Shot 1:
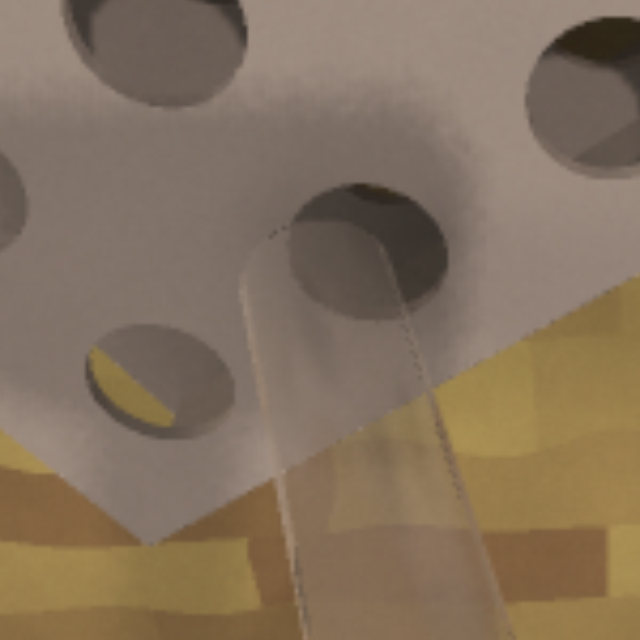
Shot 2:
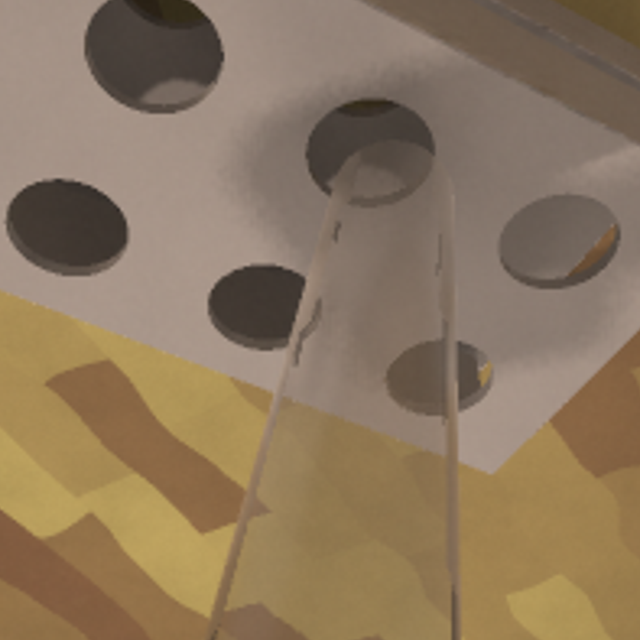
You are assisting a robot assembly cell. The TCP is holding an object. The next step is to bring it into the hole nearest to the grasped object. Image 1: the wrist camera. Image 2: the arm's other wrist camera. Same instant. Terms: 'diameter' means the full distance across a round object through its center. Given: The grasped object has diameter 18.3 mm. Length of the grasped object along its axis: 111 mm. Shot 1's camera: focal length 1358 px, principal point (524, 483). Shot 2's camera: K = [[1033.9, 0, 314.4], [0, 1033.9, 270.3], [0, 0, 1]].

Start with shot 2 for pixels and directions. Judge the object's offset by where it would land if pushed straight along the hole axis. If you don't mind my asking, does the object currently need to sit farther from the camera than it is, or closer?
closer
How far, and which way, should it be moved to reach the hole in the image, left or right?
2.9 mm left
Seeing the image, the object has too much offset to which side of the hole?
The right
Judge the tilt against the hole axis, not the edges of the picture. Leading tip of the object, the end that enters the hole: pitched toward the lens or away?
Away
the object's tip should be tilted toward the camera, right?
yes
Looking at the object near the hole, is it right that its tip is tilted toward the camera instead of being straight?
No
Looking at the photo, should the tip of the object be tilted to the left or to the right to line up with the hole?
To the left.
